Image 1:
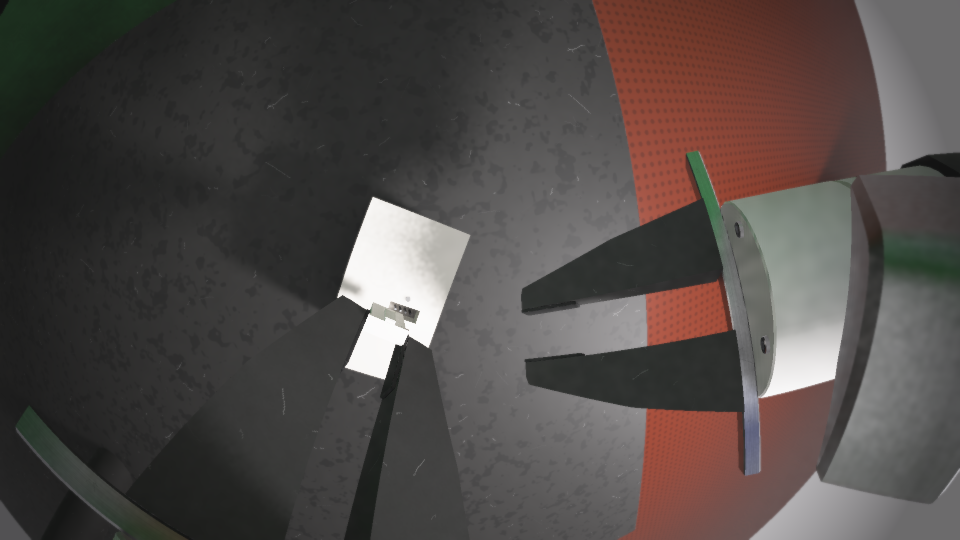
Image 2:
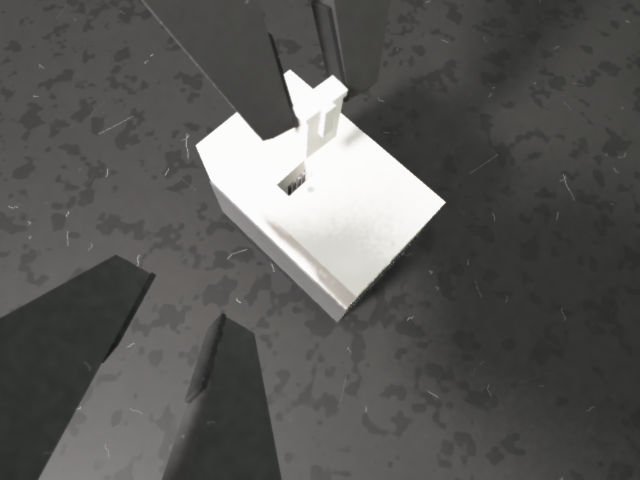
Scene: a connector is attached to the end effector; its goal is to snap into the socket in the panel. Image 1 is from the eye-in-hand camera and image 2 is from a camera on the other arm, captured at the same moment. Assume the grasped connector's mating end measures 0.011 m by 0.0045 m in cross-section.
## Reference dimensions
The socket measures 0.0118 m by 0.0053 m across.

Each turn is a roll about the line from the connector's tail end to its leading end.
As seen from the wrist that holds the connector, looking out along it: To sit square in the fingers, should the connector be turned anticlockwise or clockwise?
clockwise
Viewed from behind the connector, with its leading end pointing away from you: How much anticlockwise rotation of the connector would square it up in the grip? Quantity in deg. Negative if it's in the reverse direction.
-10
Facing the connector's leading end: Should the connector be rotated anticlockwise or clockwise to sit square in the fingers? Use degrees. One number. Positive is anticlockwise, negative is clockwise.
+10
